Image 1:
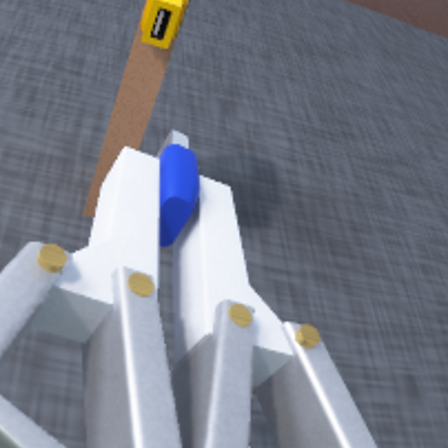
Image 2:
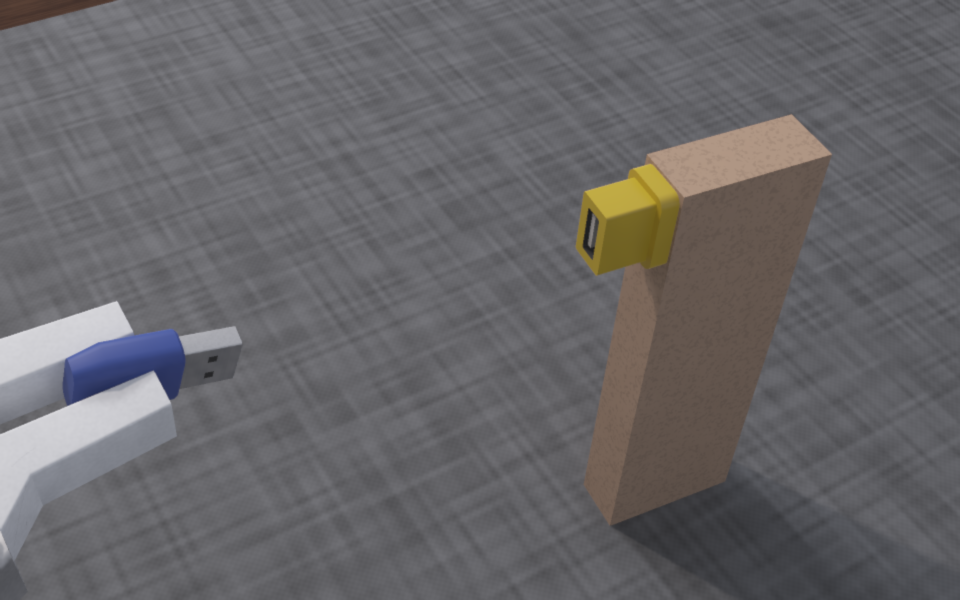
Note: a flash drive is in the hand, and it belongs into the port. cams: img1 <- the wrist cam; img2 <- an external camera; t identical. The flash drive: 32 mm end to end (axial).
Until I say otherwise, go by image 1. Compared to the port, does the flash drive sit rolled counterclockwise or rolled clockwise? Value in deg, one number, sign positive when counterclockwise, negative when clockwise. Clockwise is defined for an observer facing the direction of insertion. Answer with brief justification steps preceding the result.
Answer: Across its tip, its midline runs from [160, 148] to [176, 156]
Matched to the port, that would run from [159, 150] to [177, 155]
So it's rolled about 10° clockwise
So: -10
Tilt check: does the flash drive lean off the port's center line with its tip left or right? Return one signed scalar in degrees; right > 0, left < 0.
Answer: -4
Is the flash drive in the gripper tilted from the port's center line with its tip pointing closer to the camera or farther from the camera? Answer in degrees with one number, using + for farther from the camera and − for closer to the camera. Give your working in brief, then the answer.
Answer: Tip at [168, 152]
30 mm back along its center line: [169, 216]
If it were straight, that would be at [154, 236]
The difference has a component of 20.3 px closer to the camera
At about 3.66 px/mm, that's 20.3 / 3.66 = 5.5 mm
Its back end leans asin(5.5 / 30) = 11° that way, so its tip points farther from the camera
So: 11
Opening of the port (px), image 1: [160, 24]
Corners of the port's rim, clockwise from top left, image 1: [159, 7], [172, 11], [162, 41], [149, 37]
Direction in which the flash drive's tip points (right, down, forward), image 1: [0.00, -0.46, 0.89]
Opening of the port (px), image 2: [590, 234]
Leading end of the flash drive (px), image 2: [234, 352]
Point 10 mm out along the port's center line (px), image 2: [551, 245]
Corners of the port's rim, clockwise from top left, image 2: [588, 206], [599, 220], [592, 261], [582, 247]
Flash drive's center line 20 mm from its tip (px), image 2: [134, 372]
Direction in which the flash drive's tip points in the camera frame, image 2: [0.85, -0.17, 0.49]
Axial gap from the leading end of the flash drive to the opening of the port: 86.4 mm
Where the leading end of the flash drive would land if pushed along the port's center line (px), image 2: [614, 238]
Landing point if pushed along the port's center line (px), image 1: [190, 16]
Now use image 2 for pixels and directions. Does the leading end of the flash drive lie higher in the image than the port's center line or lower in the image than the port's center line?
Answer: Lower
